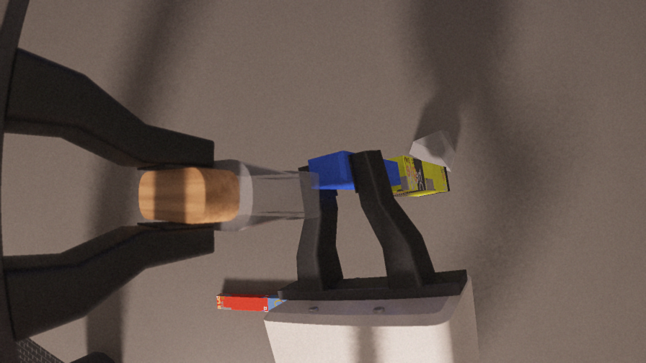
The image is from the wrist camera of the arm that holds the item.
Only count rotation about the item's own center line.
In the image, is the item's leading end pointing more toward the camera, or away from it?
away
